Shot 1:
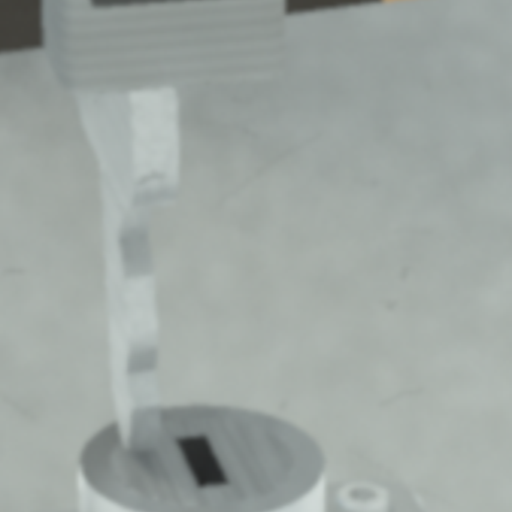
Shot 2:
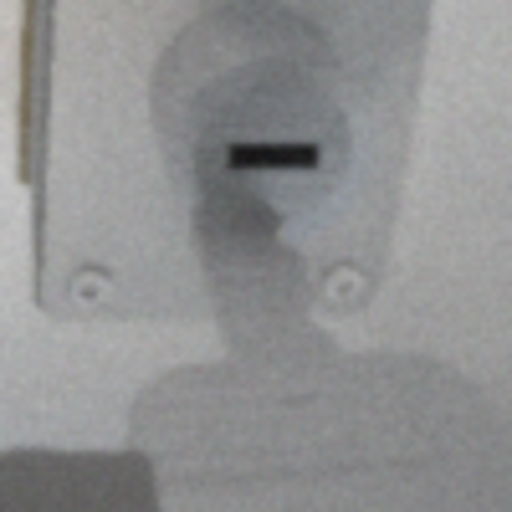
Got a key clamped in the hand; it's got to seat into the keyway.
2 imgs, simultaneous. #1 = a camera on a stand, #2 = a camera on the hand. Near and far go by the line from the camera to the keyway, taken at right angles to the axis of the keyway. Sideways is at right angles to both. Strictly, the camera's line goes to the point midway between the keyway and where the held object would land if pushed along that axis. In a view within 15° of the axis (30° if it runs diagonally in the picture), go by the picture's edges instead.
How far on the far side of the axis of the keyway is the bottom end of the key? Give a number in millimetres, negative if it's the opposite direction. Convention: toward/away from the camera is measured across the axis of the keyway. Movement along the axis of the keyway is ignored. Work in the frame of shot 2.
2
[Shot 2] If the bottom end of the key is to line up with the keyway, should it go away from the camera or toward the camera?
Toward
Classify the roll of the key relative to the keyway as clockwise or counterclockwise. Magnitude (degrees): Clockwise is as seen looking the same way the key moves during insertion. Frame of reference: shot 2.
0 degrees
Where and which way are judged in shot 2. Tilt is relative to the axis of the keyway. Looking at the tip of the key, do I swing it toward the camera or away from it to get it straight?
Away
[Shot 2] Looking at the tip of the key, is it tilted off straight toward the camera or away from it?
Toward
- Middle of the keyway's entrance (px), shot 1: (202, 461)
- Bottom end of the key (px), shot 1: (138, 443)
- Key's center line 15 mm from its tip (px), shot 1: (130, 267)
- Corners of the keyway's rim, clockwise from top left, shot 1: (174, 438), (205, 435), (230, 484), (197, 488)
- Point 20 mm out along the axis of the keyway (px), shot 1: (200, 219)
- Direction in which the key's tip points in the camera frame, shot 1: [0.06, 0.94, 0.33]
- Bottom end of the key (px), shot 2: (230, 200)
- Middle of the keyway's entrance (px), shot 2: (273, 156)
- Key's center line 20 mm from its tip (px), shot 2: (282, 344)
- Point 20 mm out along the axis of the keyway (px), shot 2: (331, 284)
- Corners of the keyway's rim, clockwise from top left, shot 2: (228, 143), (321, 142), (317, 168), (225, 169)
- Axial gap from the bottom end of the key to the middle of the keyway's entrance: 0 mm
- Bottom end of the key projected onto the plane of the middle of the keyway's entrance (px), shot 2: (229, 198)
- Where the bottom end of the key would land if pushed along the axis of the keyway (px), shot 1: (138, 446)
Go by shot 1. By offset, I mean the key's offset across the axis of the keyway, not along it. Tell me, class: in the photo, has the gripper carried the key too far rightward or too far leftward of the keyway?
It has carried it too far leftward.
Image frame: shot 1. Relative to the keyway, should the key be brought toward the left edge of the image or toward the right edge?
It should be brought toward the right edge.
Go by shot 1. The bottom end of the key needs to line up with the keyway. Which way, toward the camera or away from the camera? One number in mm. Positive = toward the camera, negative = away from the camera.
2
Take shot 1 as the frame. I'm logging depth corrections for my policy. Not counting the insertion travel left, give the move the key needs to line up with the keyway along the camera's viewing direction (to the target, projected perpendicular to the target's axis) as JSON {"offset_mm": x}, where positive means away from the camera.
{"offset_mm": -2}
